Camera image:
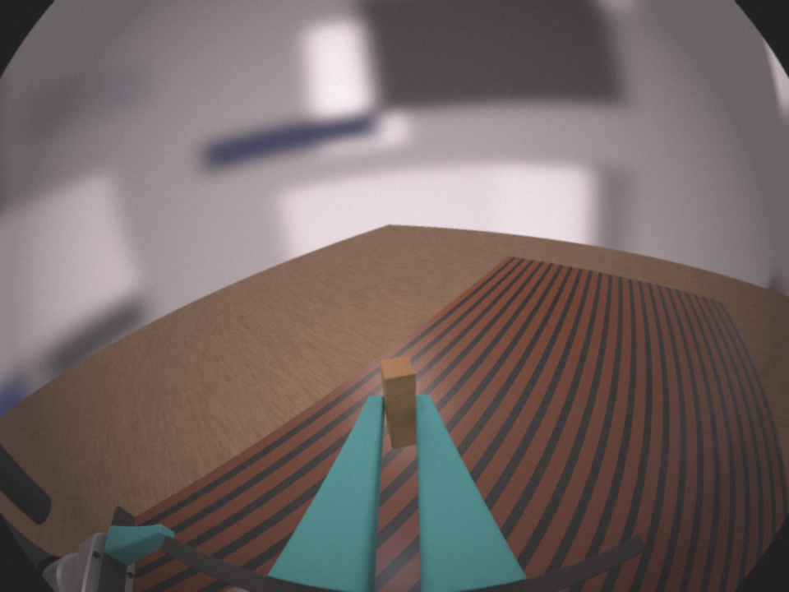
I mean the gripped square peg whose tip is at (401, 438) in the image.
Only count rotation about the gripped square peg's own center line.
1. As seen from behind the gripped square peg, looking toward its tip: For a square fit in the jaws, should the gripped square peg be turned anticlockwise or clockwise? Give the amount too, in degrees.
Clockwise, 13 deg

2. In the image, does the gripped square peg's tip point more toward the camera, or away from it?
Away

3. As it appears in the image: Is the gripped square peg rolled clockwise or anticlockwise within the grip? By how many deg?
Anticlockwise, 13 deg

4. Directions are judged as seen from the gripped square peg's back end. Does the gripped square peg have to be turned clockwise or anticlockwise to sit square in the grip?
Clockwise
